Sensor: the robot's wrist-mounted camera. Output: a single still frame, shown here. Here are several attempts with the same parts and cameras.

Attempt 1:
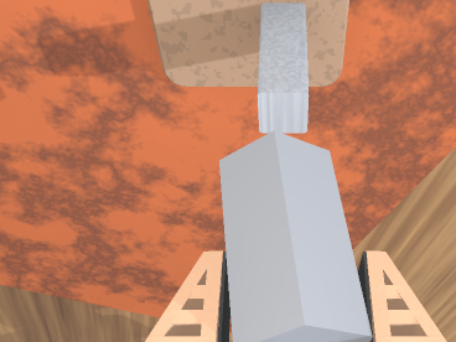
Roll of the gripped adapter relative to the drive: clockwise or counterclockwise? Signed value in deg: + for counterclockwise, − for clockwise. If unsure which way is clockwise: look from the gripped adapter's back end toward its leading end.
0
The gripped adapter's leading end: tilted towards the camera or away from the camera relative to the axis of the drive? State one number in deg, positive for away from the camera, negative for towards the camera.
0
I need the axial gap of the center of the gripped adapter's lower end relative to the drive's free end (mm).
21.9

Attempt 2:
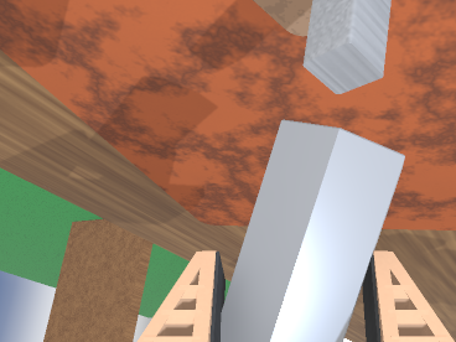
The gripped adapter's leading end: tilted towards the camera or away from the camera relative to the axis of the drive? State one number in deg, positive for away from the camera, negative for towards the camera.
-19
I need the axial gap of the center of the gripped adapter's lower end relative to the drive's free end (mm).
17.7

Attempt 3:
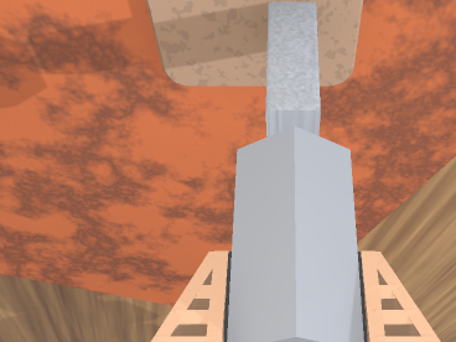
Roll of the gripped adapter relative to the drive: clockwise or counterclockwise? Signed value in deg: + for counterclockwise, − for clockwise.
0
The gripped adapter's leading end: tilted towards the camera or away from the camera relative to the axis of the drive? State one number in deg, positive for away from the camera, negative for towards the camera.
0
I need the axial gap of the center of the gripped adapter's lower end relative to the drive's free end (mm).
12.0

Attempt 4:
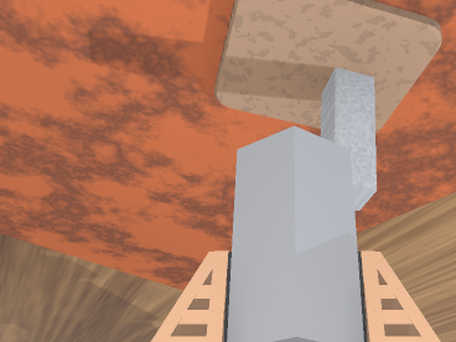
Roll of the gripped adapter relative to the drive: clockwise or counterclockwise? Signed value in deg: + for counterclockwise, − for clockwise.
16
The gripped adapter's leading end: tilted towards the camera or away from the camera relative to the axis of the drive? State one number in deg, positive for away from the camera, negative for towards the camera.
6
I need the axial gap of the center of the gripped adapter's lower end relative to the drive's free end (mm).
8.5

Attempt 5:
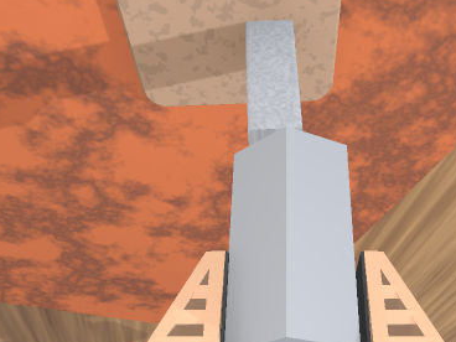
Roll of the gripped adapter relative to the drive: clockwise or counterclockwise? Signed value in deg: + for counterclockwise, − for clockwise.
7
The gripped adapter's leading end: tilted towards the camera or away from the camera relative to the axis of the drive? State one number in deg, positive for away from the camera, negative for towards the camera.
-1
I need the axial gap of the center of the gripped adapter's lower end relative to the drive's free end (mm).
8.5

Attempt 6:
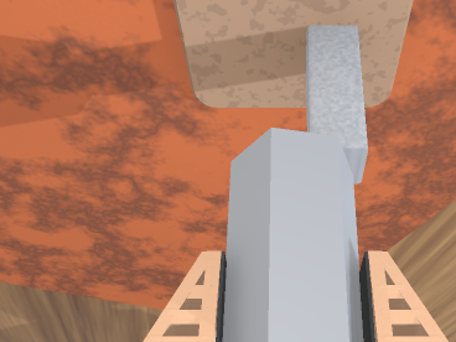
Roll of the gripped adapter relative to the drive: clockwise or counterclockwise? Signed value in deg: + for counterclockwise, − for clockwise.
19
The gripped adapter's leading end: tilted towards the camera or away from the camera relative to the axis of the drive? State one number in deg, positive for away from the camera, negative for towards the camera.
0
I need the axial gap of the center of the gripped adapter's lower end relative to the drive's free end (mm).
0.1

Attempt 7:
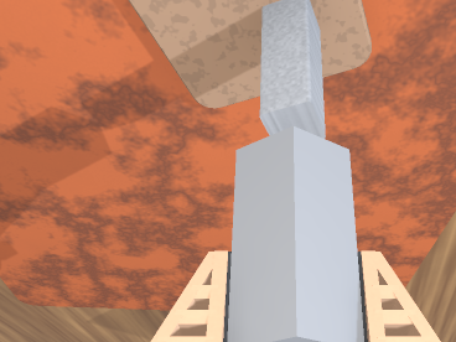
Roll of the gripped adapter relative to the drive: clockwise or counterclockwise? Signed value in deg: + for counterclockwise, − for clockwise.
-20
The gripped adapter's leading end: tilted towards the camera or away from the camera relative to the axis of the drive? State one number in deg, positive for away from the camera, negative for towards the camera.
0
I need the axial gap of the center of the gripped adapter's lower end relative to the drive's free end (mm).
11.6

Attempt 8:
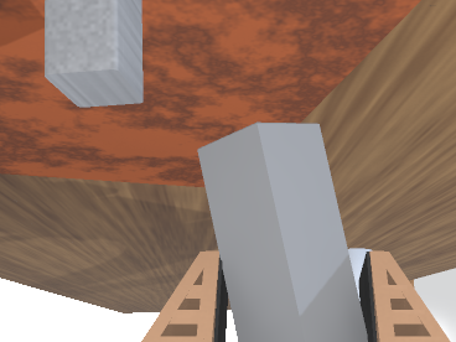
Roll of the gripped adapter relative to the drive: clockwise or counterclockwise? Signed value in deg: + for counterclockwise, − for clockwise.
-5
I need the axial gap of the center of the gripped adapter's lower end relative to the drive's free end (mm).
4.4
